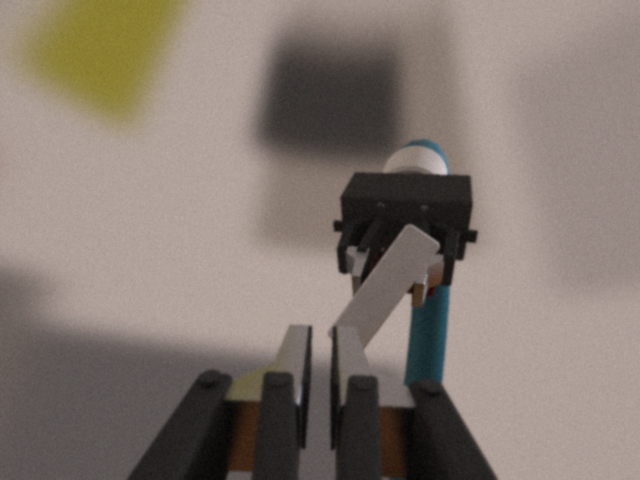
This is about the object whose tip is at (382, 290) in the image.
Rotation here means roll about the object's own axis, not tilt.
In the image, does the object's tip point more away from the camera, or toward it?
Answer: toward

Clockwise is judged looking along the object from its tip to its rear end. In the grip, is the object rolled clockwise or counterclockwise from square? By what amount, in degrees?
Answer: 30° clockwise

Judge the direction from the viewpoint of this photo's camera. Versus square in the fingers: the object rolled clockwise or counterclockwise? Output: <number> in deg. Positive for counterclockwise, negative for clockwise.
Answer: -30

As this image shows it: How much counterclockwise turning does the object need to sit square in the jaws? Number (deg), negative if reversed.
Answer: 30
